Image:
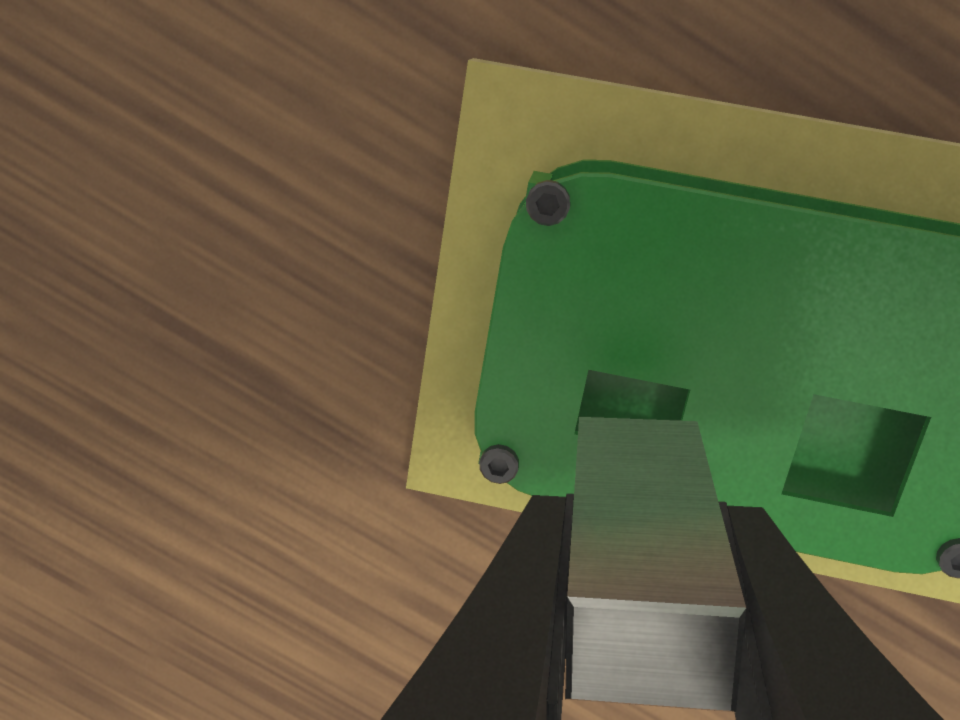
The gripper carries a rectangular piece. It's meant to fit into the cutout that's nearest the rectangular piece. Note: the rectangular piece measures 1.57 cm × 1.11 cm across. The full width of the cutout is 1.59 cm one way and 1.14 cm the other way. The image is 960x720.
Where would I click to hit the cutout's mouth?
[631, 412]
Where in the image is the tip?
[635, 455]
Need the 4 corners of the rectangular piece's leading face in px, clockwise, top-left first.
[583, 419], [691, 423], [687, 490], [581, 485]
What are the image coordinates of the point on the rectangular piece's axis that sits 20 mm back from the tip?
[641, 525]
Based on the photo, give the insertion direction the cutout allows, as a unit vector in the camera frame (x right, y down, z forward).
[0.13, -0.36, 0.93]
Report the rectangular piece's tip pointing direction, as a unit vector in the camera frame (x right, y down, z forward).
[0.13, -0.31, 0.94]
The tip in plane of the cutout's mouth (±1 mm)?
no
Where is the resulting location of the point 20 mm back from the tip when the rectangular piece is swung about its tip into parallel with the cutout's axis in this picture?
[640, 532]
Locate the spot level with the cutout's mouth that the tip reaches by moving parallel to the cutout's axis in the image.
[632, 401]
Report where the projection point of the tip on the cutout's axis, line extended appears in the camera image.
[634, 466]
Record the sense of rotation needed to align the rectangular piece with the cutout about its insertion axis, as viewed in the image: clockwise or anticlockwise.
clockwise
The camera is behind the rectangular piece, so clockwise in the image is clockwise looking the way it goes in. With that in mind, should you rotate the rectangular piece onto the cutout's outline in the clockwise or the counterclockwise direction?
Rotate it in the clockwise direction.
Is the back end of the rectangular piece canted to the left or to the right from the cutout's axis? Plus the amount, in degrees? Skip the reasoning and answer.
1° right
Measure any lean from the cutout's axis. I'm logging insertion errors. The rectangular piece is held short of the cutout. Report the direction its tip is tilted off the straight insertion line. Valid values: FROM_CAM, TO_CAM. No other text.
FROM_CAM
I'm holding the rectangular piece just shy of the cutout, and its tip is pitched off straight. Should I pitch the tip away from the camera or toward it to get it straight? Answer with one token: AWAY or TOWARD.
TOWARD
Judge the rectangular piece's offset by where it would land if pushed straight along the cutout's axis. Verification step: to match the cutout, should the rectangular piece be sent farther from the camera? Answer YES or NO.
YES
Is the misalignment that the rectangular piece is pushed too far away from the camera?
No
